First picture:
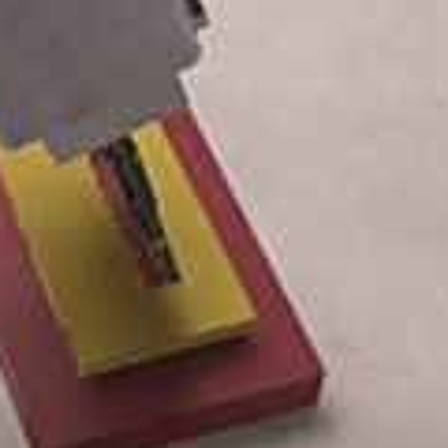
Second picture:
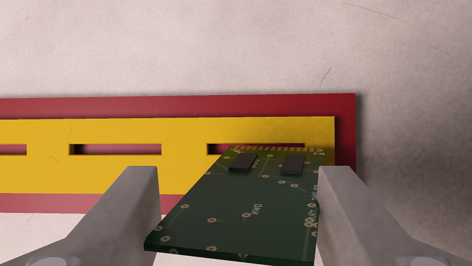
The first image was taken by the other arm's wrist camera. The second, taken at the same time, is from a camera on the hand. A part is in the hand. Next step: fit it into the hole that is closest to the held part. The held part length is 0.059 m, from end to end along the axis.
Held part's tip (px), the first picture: (140, 215)
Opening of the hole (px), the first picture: (121, 199)
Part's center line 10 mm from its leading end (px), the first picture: (122, 167)
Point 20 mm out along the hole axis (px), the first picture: (131, 106)
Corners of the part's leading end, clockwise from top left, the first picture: (101, 154), (111, 149), (183, 282), (172, 286)
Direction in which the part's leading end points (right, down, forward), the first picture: [0.34, 0.57, 0.75]
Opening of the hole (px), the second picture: (255, 149)
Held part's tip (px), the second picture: (276, 148)
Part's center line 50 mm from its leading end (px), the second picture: (235, 230)
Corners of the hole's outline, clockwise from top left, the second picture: (207, 143), (305, 143), (305, 154), (207, 154)
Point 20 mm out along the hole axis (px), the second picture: (253, 151)
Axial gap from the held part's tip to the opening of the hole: 4.2 mm
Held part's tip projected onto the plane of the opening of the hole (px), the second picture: (275, 148)
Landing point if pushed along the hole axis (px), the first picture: (138, 233)
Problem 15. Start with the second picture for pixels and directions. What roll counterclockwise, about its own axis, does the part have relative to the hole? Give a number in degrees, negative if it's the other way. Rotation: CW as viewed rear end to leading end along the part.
0.0
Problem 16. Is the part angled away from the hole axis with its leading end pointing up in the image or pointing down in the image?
Up
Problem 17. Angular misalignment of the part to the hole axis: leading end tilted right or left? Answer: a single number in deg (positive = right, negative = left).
10.7
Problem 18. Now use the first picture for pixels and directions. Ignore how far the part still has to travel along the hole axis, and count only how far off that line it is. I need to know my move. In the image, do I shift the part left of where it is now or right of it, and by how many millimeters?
Left of it, 3.0 mm
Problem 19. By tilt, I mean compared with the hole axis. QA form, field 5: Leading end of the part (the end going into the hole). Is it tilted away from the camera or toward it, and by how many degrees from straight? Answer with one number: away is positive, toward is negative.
-2.9°
